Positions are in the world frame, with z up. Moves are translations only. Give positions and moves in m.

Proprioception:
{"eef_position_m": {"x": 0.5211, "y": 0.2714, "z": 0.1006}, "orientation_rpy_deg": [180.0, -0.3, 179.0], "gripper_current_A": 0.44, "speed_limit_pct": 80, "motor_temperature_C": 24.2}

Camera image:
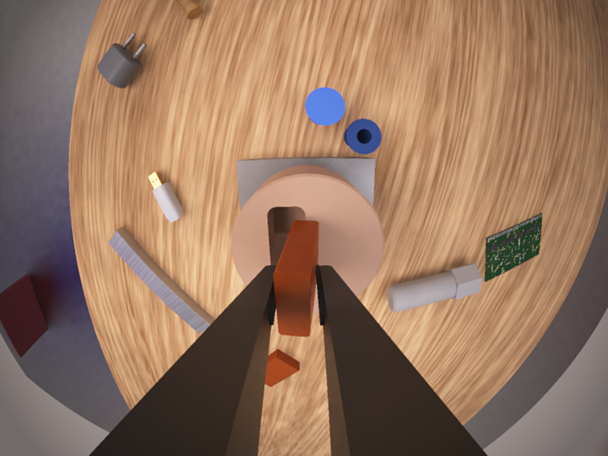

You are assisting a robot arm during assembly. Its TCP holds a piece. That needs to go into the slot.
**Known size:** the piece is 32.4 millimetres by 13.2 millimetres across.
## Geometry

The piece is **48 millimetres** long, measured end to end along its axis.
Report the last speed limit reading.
80%
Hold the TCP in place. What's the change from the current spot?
{"x": 0.0000, "y": 0.0000, "z": 0.0000}
